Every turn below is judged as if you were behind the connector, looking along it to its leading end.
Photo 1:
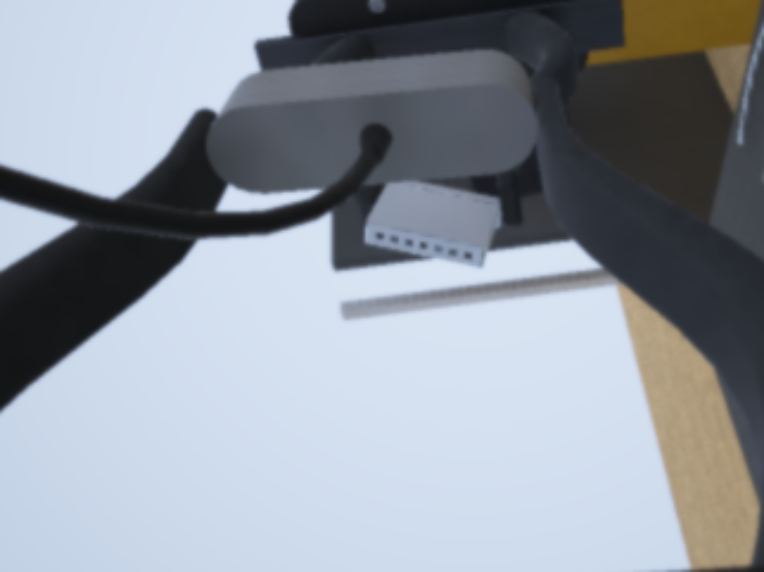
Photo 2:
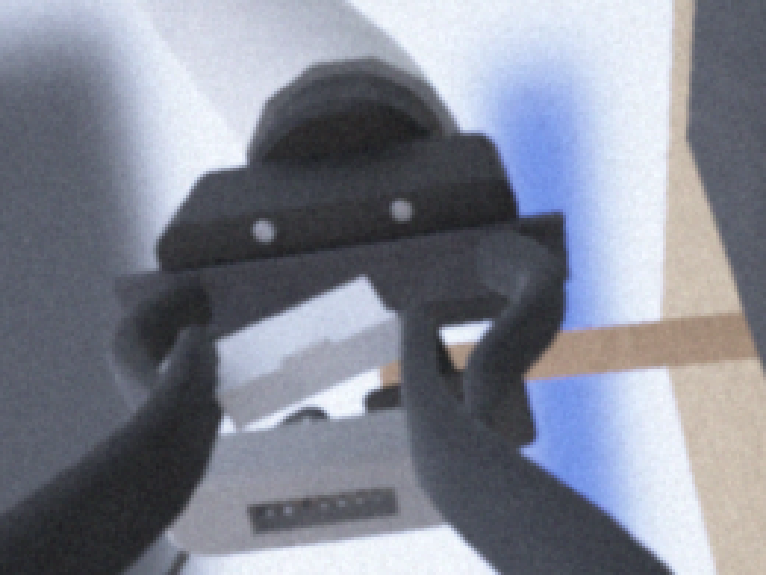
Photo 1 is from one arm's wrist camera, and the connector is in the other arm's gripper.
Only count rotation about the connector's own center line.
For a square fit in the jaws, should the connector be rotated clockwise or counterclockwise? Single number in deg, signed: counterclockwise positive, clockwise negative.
-13

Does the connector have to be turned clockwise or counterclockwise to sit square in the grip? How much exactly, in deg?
Clockwise, 13 deg

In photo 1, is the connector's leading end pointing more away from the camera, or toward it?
Toward
